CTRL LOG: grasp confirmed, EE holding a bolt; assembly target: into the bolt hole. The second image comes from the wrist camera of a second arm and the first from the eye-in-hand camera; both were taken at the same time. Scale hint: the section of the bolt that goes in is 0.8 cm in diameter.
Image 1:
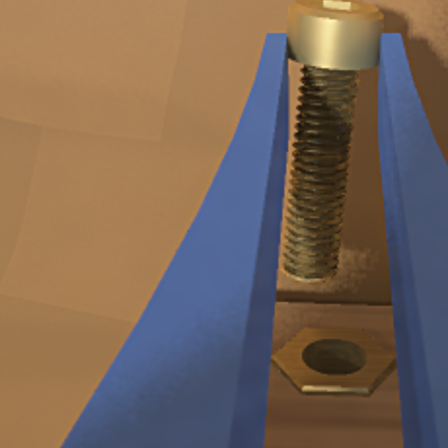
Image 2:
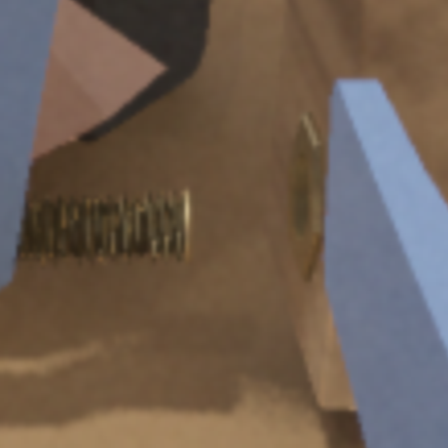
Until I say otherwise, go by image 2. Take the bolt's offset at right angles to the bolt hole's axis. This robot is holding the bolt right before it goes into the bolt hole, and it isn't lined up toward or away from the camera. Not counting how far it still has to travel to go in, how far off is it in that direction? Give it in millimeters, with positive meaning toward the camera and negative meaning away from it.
+3 mm

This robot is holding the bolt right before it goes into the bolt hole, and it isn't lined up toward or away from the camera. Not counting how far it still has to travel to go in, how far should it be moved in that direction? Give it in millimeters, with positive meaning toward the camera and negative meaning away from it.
-3 mm

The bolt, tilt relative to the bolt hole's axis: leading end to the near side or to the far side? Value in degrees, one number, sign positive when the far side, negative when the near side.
-5

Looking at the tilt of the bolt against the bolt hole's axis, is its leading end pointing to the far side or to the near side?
near side
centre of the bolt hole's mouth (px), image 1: [334, 356]
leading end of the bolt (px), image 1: [308, 271]
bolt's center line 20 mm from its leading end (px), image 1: [323, 132]
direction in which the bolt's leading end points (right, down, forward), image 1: [-0.10, 0.97, 0.24]
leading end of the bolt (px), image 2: [189, 226]
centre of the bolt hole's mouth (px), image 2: [301, 195]
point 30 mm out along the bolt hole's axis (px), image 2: [14, 189]
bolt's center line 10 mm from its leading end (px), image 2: [92, 228]
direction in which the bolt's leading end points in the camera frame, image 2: [1.00, -0.02, -0.01]
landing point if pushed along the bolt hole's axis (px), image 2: [305, 229]
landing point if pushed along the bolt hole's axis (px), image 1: [305, 348]

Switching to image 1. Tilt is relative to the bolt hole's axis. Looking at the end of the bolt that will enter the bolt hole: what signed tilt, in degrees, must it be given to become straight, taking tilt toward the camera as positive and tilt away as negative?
-4°
